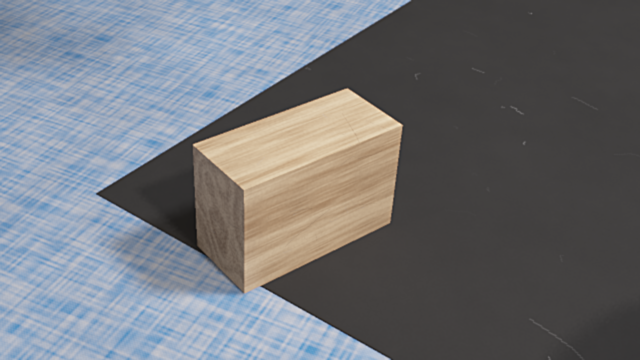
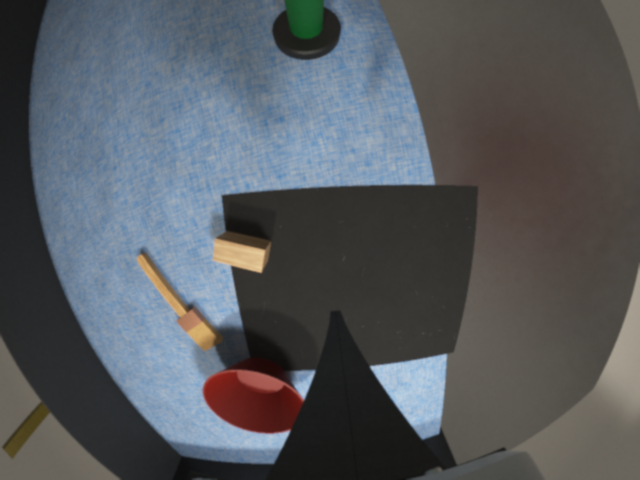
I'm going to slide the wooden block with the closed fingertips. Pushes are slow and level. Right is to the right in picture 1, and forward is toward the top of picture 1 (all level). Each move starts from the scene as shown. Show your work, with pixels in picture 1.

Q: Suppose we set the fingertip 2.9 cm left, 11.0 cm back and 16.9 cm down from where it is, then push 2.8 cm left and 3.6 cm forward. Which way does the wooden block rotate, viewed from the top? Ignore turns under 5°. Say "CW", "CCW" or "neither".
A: Center of mass: [298, 186]
Path: [400, 246] to [314, 178]
Looking along the push, its line passes 1.3 cm right of the center of mass.
Pushing on the right turns it counterclockwise.
Answer: CCW

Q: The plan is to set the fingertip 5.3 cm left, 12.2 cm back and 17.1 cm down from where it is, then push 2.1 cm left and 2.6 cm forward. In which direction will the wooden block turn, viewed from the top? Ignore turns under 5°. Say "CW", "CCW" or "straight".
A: Center of mass: [298, 186]
Path: [325, 274] to [264, 219]
Looking along the push, its line passes 1.4 cm left of the center of mass.
Pushing on the left turns it clockwise.
Answer: CW

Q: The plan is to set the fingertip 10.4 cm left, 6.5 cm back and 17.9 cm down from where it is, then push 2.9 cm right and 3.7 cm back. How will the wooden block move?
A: Center of mass: [298, 186]
Path: [187, 180] to [259, 248]
Looking along the push, its line passes 1.9 cm right of the center of mass.
Pushing on the right turns it counterclockwise.
Answer: It slides, and turns counterclockwise by about 35° (seen from above).

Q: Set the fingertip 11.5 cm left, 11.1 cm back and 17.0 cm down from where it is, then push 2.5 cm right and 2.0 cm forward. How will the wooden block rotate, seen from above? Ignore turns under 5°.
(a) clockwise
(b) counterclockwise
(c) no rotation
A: Center of mass: [298, 186]
Path: [135, 240] to [218, 206]
Looking along the push, its line passes 1.4 cm left of the center of mass.
Pushing on the left turns it clockwise.
Answer: a
